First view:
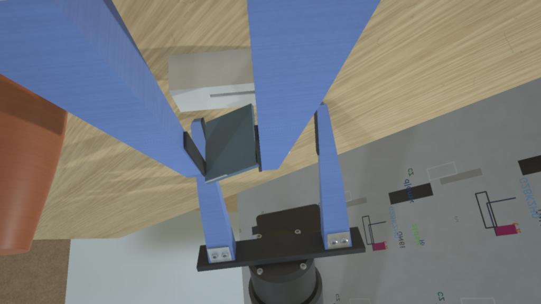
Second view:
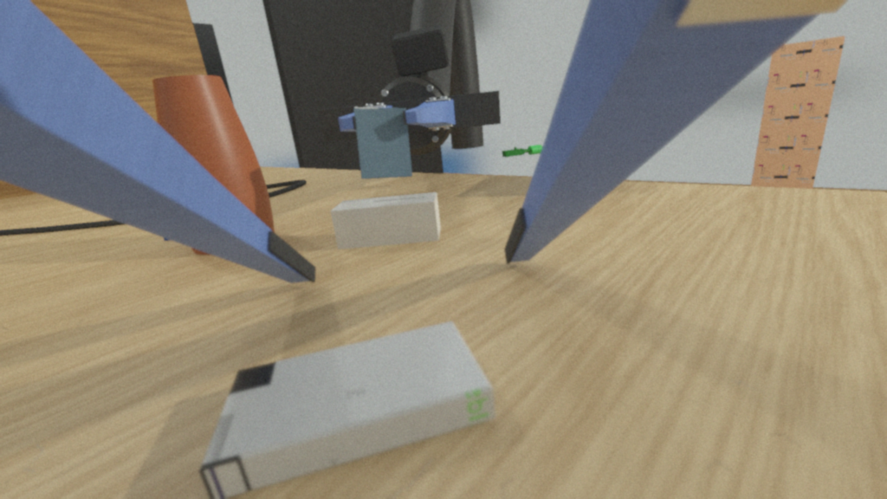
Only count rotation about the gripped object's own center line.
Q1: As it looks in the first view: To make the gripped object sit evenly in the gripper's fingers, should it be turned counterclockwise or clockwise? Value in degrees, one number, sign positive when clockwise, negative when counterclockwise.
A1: +25
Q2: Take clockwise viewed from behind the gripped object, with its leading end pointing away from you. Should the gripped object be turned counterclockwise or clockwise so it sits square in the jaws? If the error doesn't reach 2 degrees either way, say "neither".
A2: Clockwise
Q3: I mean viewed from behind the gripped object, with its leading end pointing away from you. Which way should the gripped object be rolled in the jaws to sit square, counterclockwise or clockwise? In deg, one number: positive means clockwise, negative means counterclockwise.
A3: +25
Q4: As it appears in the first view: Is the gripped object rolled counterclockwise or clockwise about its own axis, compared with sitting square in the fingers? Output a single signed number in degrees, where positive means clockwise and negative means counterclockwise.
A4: -25
